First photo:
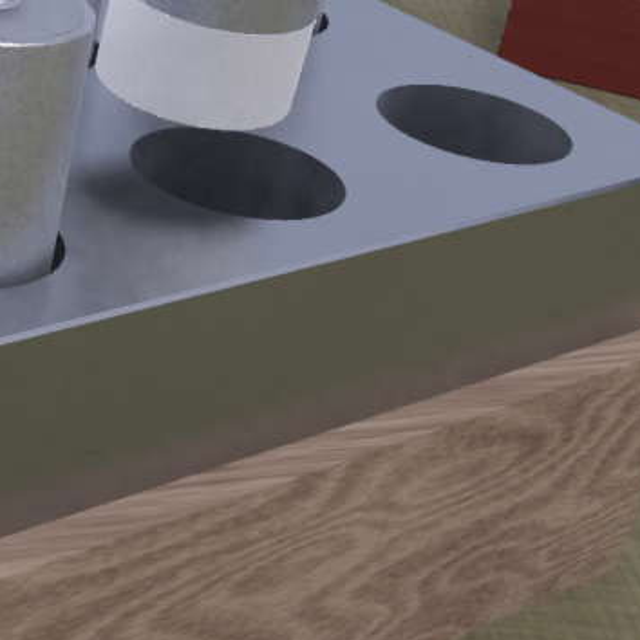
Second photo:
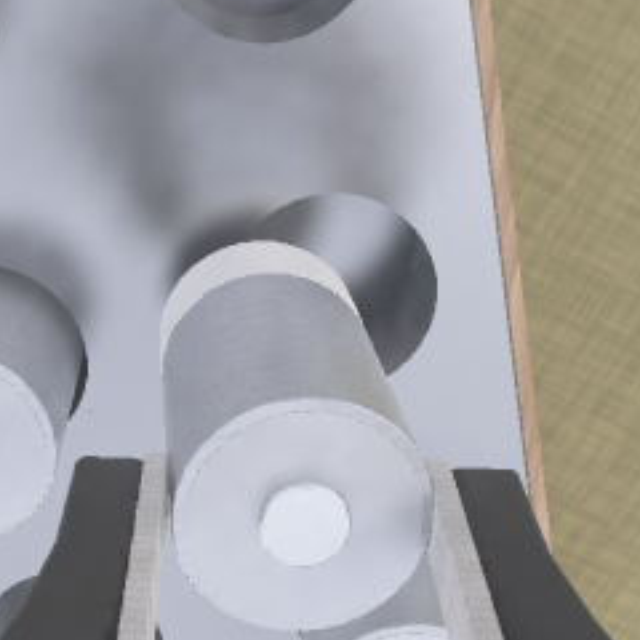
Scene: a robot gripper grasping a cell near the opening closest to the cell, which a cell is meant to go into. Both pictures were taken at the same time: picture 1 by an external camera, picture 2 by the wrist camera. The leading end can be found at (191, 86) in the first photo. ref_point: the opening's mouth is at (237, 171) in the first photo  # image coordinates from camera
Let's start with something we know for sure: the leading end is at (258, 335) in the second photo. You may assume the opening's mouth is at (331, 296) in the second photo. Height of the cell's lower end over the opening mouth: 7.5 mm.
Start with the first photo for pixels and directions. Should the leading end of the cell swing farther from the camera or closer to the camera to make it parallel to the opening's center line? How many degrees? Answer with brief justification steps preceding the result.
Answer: If it were straight, the cell would be seen about 71° from end-on
It's seen about 68° from end-on
Its rear end leans 71 - 68 = 3° closer to the camera, so its leading end points farther from the camera
=> closer, 3°
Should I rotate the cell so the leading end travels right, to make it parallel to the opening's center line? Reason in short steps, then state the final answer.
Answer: Leading end at (191, 86)
10 mm back along its center line: (211, 12)
If it were straight, that would be at (208, 11)
The difference has a component of 2.9 px right
At about 7.87 px/mm, that's 2.9 / 7.87 = 0.4 mm
Its rear end leans asin(0.4 / 10) = 2° that way, so its leading end points left
=> yes
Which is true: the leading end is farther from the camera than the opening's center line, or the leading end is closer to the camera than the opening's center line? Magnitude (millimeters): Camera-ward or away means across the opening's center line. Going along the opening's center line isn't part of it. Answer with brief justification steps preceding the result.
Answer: The first photo: leading end at (191, 86), opening at (237, 171)
The second photo: leading end at (258, 335), opening at (331, 296)
Let g be the gap along the axis, d the offset away from the first photo's camera, and s the offset to the right in the first photo
s ≈ -8.3 mm
In the first photo it looks 9.2 mm out along the axis: 0.93 g + 0.36 d + 0.01 s = 9.2
In the second photo it looks 2.7 mm out along the axis: 0.34 g - 0.74 d - 0.58 s = 2.7
Solving: g = 7.5 mm, d = 6.3 mm
=> farther, 6.3 mm
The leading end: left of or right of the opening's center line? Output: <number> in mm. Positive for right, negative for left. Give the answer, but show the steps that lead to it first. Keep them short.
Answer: Leading end at (191, 86), opening at (237, 171)
Gap along the axis ≈ 7.5 mm
Pushed straight in, it lands at (180, 141)
Its miss has a component of 63.0 px left
Scale that way ≈ 7.63 px/mm
Offset = 63.0 / 7.63 = 8.3 mm
=> -8.3
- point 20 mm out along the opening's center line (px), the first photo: (274, 19)
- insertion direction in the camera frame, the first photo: [-0.14, 0.79, 0.60]
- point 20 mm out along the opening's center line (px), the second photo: (344, 352)
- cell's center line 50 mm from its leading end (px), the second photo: (304, 521)
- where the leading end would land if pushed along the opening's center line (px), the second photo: (257, 315)
